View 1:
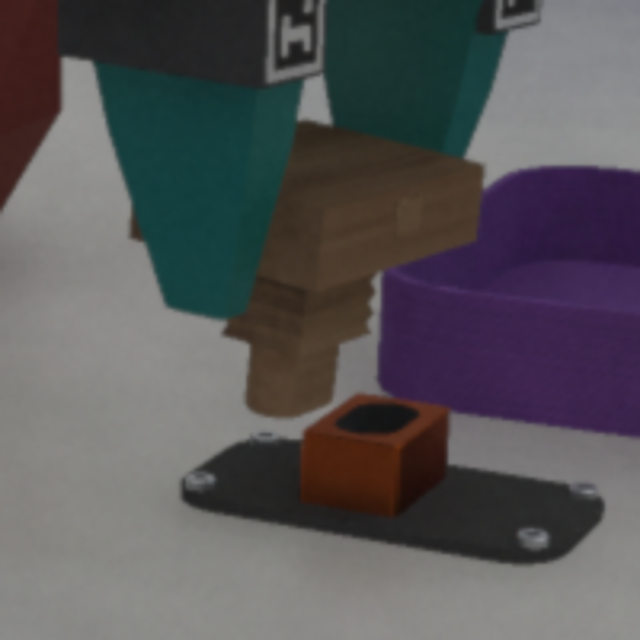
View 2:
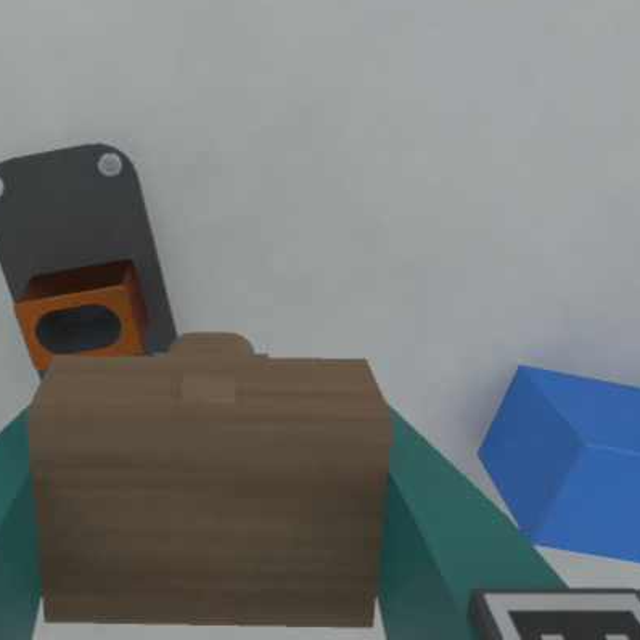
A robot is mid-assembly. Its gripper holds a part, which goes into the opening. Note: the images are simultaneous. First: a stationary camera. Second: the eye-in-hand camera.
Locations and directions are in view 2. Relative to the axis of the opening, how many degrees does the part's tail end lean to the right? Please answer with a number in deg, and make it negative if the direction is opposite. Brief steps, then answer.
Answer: Tip at (211, 352)
30 mm back along its center line: (209, 454)
If it were straight, that would be at (212, 464)
The difference has a component of 4.9 px to the left
At about 5.7 px/mm, that's 4.9 / 5.7 = 0.9 mm
Its tail end leans asin(0.9 / 30) = 2° that way, so its tip points to the right
Final answer: -2

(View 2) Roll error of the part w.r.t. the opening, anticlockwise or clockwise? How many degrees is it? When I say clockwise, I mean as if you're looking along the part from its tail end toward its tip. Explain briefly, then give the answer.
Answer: Across its tip, its midline runs from (171, 352) to (251, 353)
Matched to the opening, that would run from (171, 359) to (251, 346)
So it's rolled about 11° clockwise
Final answer: 11° clockwise

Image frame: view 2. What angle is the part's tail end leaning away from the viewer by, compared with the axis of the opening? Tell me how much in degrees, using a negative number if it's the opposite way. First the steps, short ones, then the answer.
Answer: If it were straight, the part would be seen about 37° from end-on
It's seen about 33° from end-on
Its tail end leans 37 - 33 = 4° toward the viewer, so its tip points away from the viewer
Final answer: -4

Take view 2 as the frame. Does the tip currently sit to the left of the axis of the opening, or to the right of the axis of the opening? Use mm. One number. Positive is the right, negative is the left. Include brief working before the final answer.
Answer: Tip at (211, 352), opening at (78, 329)
Gap along the axis ≈ 11.0 mm
Pushed straight in, it lands at (211, 324)
Its miss has a component of 129.4 px to the right
Scale that way ≈ 4.03 px/mm
Offset = 129.4 / 4.03 = 32.1 mm
Final answer: +32.1

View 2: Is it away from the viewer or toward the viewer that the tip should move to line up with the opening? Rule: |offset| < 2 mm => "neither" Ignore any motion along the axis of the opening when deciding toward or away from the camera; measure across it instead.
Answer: Away

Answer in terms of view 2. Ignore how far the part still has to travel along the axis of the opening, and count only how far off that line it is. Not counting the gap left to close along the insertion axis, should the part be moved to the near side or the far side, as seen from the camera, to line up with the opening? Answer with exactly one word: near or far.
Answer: far
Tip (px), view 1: (289, 403)
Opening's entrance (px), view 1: (377, 418)
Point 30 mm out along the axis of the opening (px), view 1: (385, 263)
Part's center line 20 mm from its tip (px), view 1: (300, 295)
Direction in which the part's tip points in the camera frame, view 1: [-0.10, 0.90, 0.42]
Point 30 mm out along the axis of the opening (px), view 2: (42, 423)
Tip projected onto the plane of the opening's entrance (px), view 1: (286, 462)

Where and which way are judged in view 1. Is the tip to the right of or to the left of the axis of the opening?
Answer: Left

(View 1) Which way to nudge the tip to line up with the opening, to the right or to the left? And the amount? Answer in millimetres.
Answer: 16.3 mm right

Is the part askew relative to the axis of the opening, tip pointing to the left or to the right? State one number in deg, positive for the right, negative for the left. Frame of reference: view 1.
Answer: -4

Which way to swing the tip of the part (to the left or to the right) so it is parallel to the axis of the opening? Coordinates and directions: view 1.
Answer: Right
